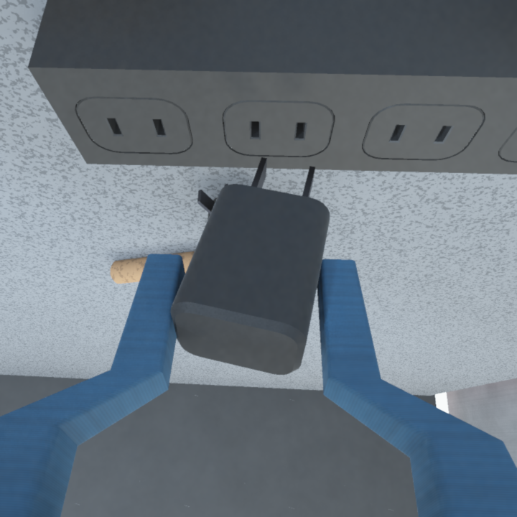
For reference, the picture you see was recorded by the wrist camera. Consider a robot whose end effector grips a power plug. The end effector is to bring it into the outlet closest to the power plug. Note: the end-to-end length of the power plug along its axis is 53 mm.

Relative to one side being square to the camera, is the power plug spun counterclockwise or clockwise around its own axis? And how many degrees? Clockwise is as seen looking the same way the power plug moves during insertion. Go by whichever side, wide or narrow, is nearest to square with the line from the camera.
Counterclockwise, 8°

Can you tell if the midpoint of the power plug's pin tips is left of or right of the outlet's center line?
Right

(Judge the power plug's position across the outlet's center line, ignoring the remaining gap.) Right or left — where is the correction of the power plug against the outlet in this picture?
Left

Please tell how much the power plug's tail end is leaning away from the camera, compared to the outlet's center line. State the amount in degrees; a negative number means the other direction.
-17

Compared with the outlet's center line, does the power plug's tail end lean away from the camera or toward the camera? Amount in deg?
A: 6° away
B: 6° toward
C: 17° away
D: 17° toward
D

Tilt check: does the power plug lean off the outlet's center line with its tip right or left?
Right

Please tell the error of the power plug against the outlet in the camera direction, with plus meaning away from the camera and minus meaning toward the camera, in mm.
-2.5 mm

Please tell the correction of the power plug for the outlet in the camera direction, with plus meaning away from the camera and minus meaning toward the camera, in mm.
+2.5 mm
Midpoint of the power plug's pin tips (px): [287, 170]
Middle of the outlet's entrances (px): [277, 131]
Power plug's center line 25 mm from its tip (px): [266, 240]
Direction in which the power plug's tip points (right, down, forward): [0.23, -0.76, 0.61]

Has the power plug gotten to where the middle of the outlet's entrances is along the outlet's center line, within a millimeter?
No
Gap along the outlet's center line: 14.6 mm
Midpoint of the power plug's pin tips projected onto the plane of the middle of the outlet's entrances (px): [287, 125]
